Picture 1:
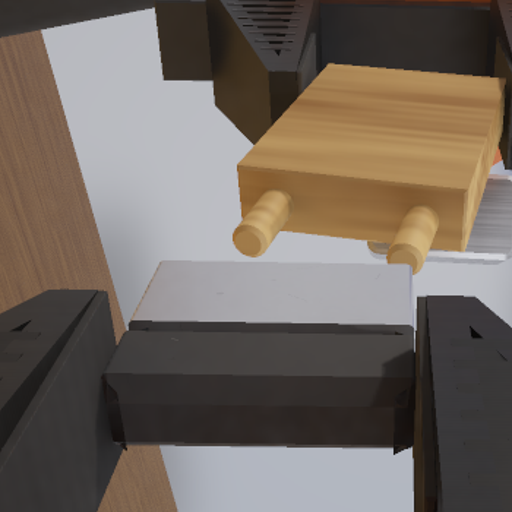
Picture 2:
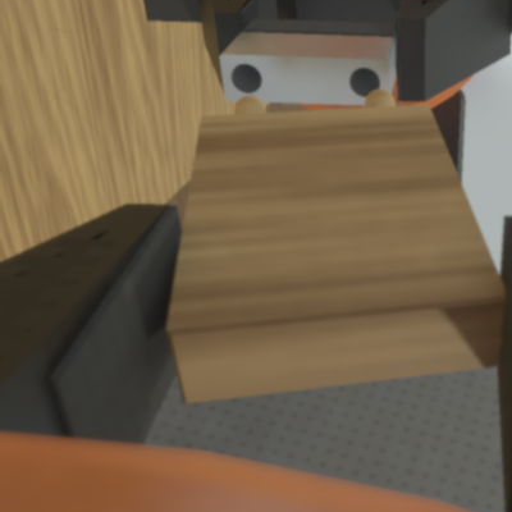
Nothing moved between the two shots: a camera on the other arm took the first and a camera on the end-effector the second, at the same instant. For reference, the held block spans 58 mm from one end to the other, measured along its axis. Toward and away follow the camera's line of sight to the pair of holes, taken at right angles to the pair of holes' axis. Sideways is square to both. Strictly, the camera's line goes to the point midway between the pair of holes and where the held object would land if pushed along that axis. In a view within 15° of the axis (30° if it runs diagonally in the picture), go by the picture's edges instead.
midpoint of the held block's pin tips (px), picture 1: (324, 252)
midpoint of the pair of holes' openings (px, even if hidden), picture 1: (287, 294)
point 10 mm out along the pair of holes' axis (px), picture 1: (296, 254)
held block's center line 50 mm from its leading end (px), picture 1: (407, 111)
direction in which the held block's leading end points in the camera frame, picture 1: [-0.21, 0.54, -0.82]
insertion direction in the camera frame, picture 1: [0.01, 0.51, -0.86]
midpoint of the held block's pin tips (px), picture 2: (315, 104)
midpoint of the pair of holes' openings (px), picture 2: (305, 80)
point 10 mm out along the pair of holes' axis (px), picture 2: (294, 101)
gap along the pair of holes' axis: 10.5 mm
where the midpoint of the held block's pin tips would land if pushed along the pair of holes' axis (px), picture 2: (326, 81)
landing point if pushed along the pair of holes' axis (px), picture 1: (318, 294)
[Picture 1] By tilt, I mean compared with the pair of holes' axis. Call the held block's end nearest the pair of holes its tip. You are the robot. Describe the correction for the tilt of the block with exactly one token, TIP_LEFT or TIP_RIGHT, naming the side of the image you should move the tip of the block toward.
TIP_RIGHT
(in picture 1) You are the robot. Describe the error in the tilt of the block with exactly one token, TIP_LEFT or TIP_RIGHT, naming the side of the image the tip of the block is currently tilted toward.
TIP_LEFT
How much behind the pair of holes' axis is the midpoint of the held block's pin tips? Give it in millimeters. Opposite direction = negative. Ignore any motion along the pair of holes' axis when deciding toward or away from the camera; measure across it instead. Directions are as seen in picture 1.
-0.8
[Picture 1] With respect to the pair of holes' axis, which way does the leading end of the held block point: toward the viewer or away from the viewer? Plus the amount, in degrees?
away, 6 degrees
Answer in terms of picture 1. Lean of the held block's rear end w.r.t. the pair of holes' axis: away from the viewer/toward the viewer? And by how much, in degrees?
toward, 6 degrees
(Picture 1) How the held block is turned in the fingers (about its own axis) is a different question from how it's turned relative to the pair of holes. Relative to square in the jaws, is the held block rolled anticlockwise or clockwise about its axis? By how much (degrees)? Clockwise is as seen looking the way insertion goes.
0 degrees
